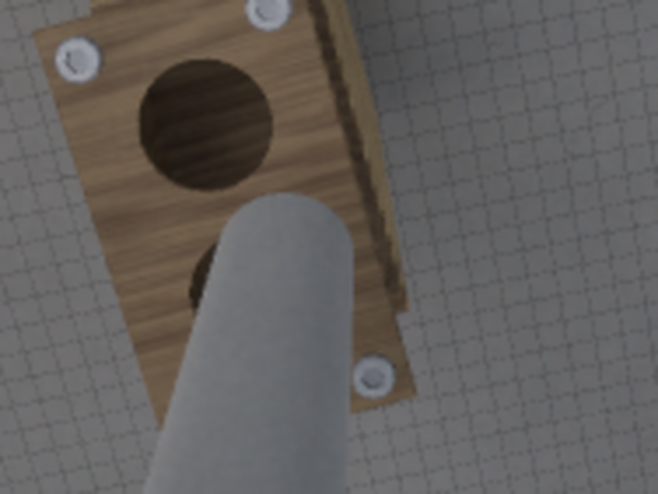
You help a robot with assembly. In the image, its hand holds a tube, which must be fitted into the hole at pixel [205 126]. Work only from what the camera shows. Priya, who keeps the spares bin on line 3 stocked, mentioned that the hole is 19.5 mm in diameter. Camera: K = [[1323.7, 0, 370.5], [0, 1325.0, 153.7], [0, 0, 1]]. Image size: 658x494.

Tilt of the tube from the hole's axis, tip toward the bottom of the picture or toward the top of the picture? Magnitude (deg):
7 degrees up
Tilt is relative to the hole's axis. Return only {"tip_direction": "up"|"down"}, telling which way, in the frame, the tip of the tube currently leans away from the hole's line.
{"tip_direction": "up"}
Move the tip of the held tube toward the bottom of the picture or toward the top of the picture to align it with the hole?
up
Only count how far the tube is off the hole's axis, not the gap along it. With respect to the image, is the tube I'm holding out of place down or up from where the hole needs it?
down
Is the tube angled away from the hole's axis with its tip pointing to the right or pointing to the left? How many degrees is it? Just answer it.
1 degree right
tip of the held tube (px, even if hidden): (286, 254)
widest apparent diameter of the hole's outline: 136 px
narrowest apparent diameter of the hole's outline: 132 px
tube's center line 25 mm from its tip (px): (271, 344)
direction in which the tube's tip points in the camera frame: [0.00, -0.30, 0.95]
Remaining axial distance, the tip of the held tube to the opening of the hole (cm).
Hard to tell from nearly end-on: roughly 2.40 to 4.40 cm. A look from the side would settle it.
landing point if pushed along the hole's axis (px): (297, 196)
